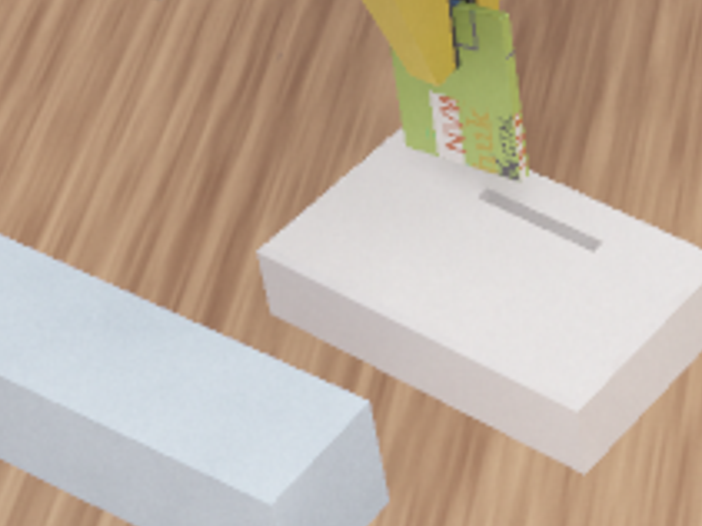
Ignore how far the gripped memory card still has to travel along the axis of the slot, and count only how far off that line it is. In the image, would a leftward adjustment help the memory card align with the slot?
No

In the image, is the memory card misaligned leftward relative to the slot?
Yes

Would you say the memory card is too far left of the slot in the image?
Yes

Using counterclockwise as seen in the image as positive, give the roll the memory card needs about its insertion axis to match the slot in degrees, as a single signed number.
-4

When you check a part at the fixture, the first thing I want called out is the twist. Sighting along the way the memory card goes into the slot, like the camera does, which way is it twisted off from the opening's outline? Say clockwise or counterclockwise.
counterclockwise

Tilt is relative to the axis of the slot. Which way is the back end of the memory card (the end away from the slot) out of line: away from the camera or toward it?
Away from the camera

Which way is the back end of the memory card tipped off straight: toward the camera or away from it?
The back end is tipped away from the camera.

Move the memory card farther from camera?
No

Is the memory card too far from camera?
Yes
